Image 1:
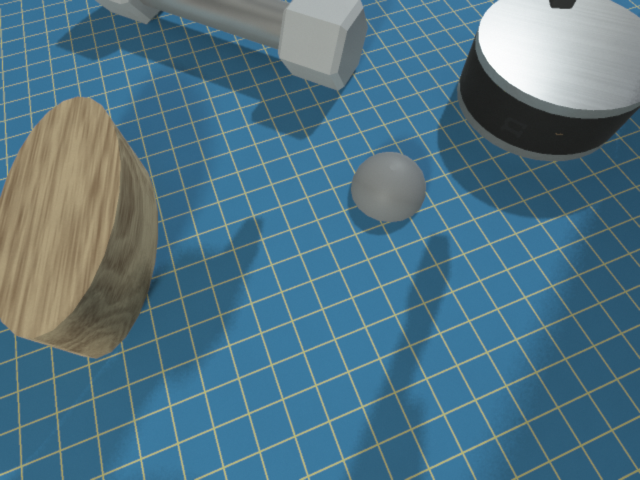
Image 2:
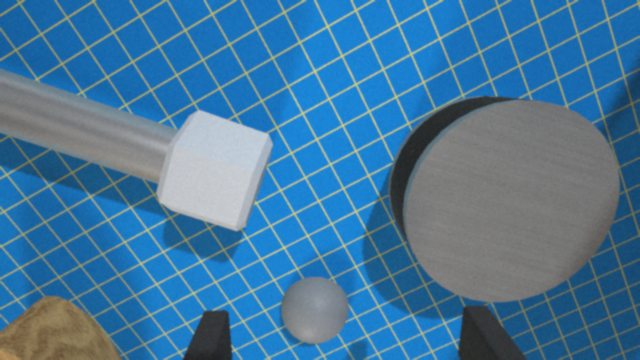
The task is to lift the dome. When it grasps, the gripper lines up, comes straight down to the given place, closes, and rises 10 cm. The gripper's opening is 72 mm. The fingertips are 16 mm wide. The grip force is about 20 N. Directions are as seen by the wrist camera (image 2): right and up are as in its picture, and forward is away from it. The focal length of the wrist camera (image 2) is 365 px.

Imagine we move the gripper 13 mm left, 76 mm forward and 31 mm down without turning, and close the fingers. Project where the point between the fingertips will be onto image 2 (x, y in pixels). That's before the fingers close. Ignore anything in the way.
(310, 330)

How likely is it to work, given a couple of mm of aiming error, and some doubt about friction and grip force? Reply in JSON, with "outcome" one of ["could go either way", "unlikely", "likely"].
{"outcome": "could go either way"}

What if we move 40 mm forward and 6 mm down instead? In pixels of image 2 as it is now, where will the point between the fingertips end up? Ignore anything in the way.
(339, 309)

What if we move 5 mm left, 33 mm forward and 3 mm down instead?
(328, 305)
